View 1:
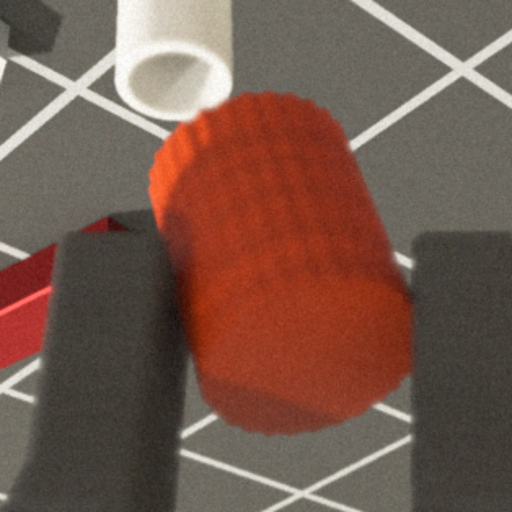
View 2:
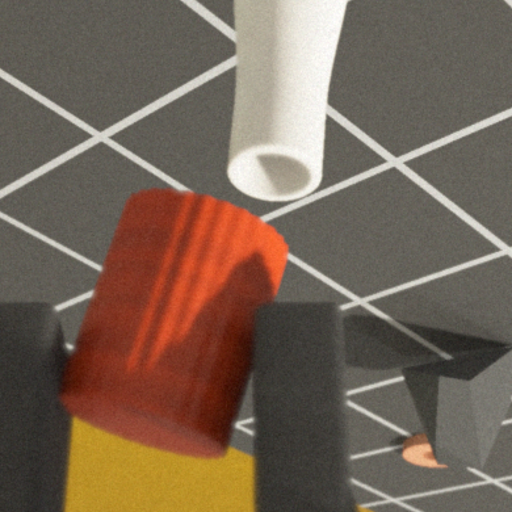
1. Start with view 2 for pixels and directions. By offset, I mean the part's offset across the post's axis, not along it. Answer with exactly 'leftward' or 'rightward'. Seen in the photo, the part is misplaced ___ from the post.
leftward

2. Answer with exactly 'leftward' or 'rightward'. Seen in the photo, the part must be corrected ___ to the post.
rightward

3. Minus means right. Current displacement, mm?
6.7 mm

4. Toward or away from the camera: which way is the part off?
Toward the camera

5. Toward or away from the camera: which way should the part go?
Away from the camera

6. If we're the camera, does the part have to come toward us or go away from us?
away from us

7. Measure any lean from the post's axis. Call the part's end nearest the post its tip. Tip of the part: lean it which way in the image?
Left

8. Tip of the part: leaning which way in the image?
Right

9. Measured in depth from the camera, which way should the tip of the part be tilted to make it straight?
Away from the camera
